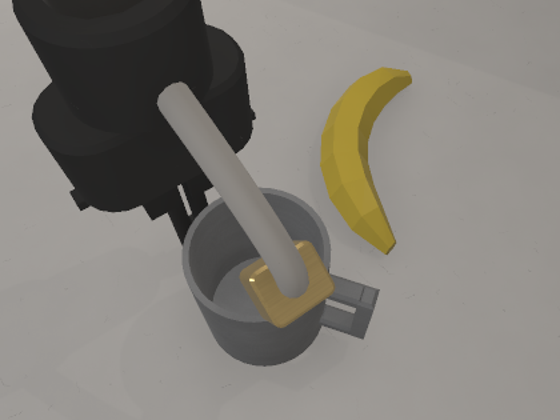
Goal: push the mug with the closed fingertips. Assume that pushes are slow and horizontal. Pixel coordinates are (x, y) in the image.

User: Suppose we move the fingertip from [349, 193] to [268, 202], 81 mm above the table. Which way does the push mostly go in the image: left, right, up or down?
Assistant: left

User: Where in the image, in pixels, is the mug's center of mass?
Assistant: [272, 289]

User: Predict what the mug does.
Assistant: It slides, and turns counterclockwise by about 30° (seen from above).
